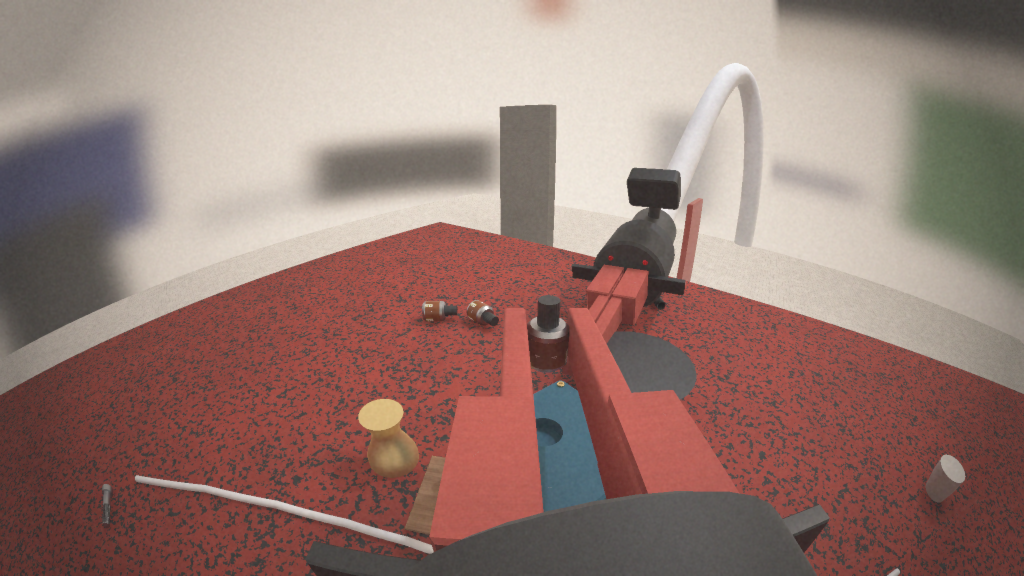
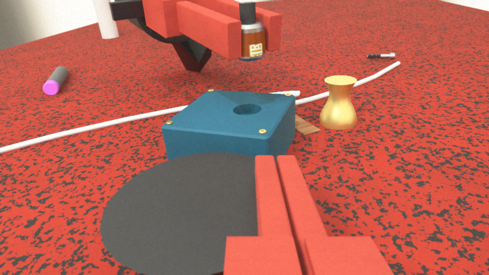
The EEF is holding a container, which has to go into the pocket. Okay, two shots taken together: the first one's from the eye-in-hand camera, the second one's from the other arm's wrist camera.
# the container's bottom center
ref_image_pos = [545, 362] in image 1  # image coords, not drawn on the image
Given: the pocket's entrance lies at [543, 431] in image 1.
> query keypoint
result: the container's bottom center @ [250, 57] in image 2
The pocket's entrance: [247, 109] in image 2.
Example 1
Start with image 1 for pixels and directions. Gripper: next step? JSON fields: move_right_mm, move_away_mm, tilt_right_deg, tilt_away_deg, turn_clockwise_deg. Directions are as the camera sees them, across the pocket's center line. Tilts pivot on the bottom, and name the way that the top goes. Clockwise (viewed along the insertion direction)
{"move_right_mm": 1.0, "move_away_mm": -8.9, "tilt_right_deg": 0, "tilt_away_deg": 0, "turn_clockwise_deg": 0}
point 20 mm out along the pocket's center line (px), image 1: [545, 404]
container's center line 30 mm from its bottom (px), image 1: [548, 307]
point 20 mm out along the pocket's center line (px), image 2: [245, 83]
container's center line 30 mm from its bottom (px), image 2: [247, 9]
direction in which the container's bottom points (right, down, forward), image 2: [0.07, 0.89, 0.46]
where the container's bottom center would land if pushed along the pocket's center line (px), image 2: [253, 112]
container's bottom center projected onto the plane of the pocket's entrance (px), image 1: [542, 419]
